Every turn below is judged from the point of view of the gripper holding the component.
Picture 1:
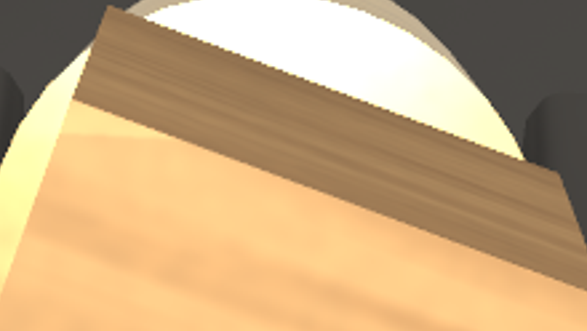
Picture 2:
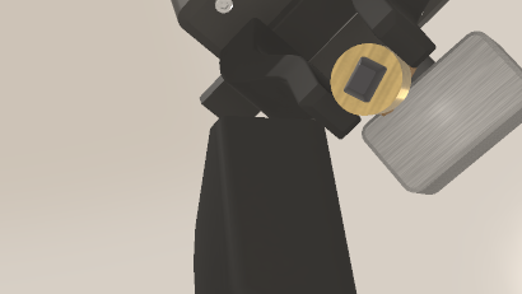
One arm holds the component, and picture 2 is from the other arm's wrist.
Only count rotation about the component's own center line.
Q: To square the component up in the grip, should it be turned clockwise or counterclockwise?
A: counterclockwise
